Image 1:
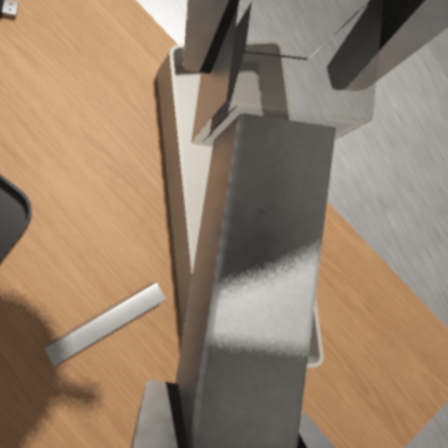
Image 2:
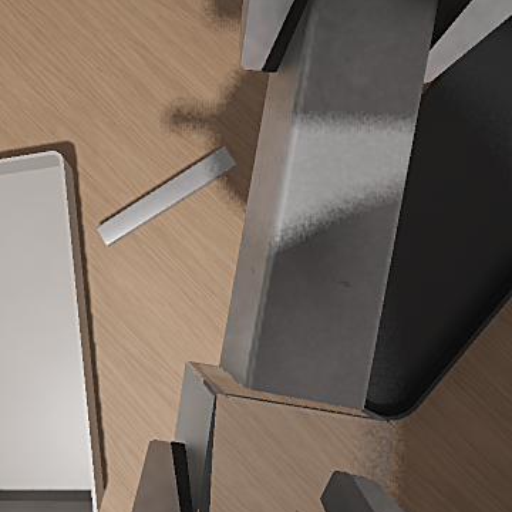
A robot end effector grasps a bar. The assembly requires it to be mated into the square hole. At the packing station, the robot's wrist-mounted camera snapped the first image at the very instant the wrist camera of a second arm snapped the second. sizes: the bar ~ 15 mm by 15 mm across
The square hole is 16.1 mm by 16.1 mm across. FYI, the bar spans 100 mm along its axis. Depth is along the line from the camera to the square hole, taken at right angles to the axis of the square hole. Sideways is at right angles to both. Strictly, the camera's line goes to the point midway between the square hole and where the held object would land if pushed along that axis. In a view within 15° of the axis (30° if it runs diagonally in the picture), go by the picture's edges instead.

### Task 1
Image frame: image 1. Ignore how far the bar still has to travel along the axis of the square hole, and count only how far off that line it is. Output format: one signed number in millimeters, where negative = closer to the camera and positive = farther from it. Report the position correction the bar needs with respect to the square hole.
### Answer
2.1
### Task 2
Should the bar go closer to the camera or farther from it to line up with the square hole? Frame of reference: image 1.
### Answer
Farther
